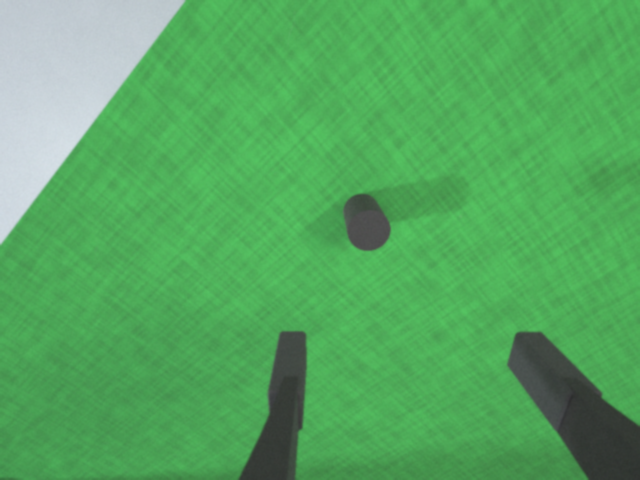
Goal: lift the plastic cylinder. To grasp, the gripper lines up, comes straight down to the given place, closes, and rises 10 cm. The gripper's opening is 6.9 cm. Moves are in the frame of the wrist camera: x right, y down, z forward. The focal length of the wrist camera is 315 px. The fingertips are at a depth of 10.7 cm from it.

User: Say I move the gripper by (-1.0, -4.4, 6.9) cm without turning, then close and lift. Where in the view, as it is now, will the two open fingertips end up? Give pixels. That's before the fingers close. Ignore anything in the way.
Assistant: (293, 227) and (417, 227)

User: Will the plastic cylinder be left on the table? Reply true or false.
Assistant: false

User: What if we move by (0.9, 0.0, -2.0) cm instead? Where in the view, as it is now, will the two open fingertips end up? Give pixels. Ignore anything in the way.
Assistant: (334, 373) and (585, 373)

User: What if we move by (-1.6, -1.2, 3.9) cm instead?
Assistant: (274, 294) and (423, 294)

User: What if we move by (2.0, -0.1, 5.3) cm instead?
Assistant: (350, 311) and (487, 311)

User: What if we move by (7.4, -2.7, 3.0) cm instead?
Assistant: (478, 263) and (638, 263)
